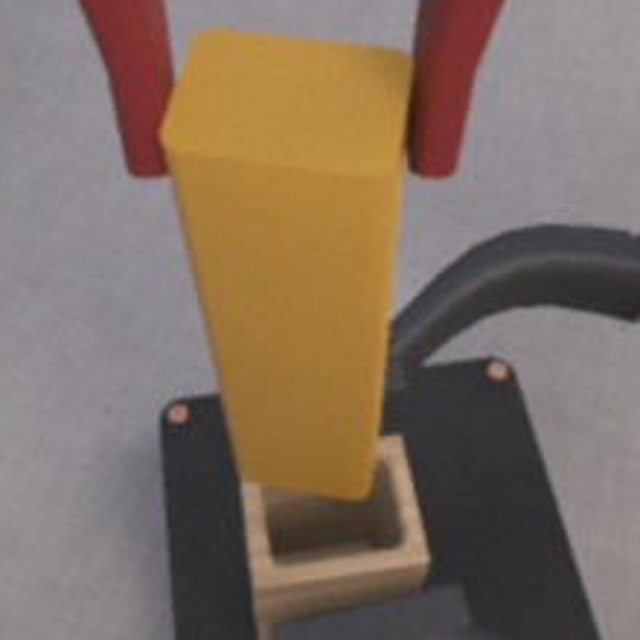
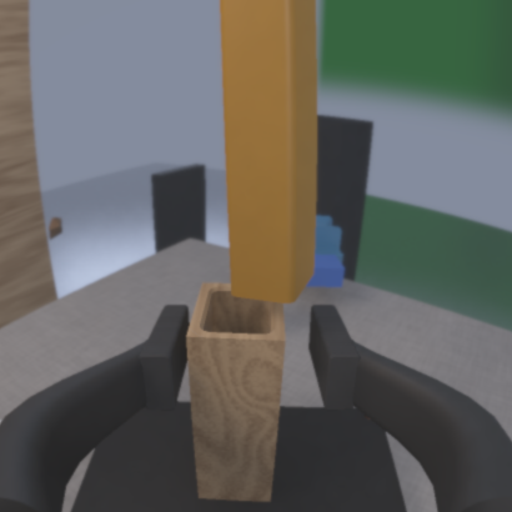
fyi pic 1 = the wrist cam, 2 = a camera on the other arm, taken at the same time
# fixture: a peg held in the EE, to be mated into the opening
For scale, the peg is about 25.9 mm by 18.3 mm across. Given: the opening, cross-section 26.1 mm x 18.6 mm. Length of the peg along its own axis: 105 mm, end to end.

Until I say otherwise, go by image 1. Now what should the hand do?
Swing the peg's back end 4° away from the camera, pivoting on its tip. Twist it 19° counterclockwise, as seen from its back end. Shift the peg 4.9 mm right and 9.3 mm towards the camera. Then push it straight in.

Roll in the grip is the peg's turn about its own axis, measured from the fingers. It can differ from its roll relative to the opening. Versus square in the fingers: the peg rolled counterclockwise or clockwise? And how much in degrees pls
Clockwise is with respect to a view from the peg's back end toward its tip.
clockwise, 11°
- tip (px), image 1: x=309, y=445
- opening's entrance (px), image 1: x=330, y=507
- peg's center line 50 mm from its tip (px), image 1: x=302, y=328
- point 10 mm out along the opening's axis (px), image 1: x=332, y=488
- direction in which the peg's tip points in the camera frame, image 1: [0.04, 0.57, 0.82]
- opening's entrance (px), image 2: x=239, y=308
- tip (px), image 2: x=275, y=282
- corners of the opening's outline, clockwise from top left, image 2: x=212, y=287, x=270, y=289, x=271, y=332, x=202, y=329
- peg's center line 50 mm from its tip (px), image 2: x=273, y=106
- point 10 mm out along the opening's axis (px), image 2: x=239, y=277
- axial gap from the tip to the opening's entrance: 7.5 mm
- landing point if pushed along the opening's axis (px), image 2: x=273, y=305
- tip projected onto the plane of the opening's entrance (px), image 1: x=309, y=461

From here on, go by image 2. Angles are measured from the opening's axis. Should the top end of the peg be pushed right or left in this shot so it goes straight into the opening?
Right.

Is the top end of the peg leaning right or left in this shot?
Left.
